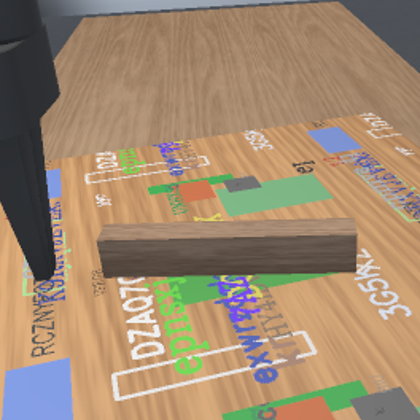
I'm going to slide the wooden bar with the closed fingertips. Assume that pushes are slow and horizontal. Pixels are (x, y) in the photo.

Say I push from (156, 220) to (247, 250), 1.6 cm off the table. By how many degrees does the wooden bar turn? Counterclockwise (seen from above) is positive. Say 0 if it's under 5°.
0
